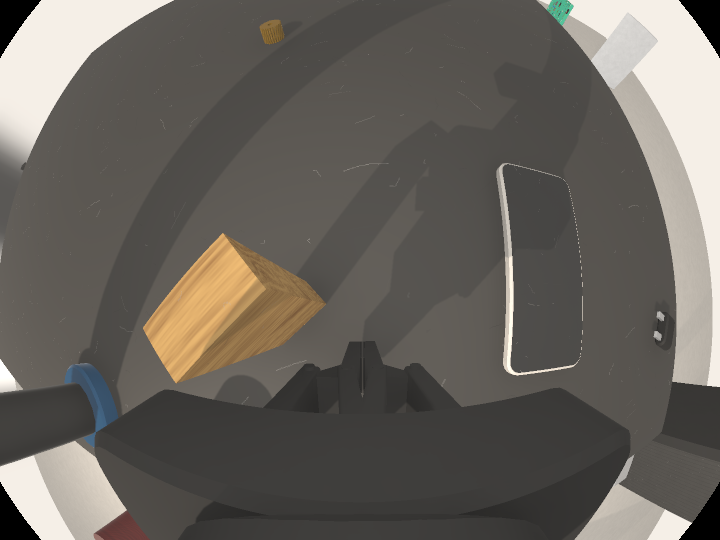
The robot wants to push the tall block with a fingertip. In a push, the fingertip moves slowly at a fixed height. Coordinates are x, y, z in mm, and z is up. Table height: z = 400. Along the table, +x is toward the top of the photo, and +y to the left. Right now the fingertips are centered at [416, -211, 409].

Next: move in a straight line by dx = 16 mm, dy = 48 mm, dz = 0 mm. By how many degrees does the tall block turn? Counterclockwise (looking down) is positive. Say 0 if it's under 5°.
-43
